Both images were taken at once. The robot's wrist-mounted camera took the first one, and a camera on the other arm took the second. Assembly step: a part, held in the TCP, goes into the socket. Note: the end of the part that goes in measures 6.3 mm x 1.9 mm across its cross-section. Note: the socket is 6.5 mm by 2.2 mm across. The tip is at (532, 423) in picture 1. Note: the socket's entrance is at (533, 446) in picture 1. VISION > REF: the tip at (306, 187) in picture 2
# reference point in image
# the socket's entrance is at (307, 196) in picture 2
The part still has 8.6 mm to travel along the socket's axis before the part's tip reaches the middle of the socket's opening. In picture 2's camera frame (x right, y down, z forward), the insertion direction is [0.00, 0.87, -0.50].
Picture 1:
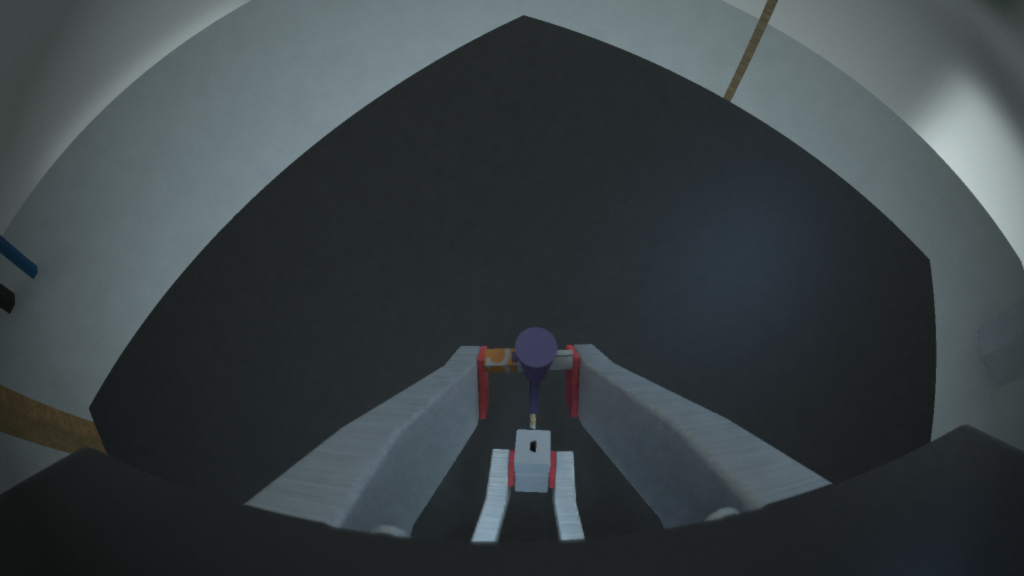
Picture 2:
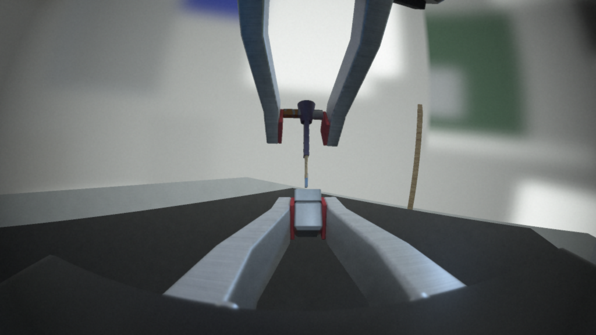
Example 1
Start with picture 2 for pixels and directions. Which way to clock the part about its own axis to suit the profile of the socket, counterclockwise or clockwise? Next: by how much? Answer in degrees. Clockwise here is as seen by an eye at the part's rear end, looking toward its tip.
Clockwise, 4.3°
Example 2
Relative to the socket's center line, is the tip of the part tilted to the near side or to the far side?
Far side
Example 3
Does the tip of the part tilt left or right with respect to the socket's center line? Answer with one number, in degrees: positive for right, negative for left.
-1.2
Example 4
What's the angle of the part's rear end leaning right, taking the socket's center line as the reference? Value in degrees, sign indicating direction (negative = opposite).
1.2
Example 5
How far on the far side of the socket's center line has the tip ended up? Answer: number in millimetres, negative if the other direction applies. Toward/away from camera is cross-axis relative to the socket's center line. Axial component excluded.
5.6
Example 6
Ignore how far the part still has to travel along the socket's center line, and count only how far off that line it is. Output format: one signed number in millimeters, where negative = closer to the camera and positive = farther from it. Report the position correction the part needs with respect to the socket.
-5.6
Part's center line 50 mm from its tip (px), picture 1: (535, 363)
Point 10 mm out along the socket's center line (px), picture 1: (533, 431)
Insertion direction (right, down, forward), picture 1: [0.01, 0.88, 0.47]
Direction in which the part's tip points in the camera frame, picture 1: [0.02, 0.67, 0.74]
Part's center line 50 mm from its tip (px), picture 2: (306, 116)
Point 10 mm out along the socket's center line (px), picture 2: (307, 181)
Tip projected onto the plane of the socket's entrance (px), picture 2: (306, 199)
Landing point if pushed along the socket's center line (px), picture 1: (532, 436)
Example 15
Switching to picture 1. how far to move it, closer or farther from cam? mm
closer, 5.6 mm
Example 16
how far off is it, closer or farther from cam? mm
farther, 5.6 mm
